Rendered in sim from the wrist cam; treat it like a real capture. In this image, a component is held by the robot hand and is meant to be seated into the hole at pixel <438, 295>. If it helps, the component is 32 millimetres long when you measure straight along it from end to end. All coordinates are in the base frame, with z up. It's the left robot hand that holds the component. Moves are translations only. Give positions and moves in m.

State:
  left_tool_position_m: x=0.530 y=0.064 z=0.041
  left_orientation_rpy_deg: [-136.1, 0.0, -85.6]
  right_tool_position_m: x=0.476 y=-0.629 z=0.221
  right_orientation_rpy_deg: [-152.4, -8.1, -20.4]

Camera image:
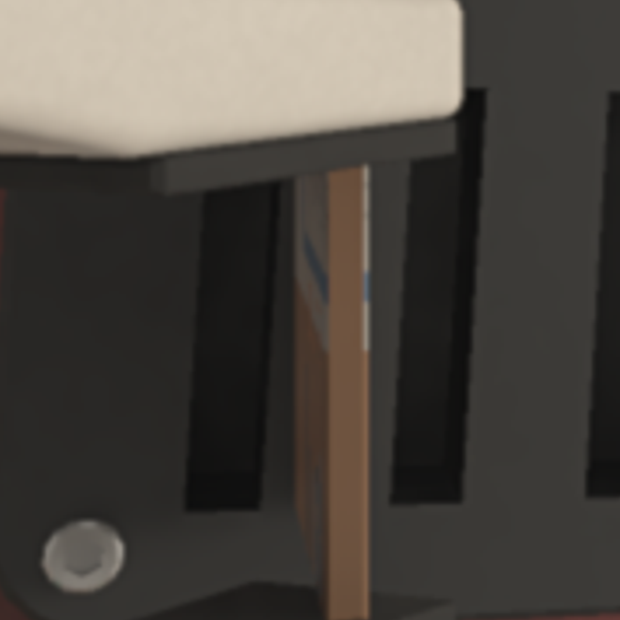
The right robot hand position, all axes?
x=0.476 y=-0.629 z=0.221
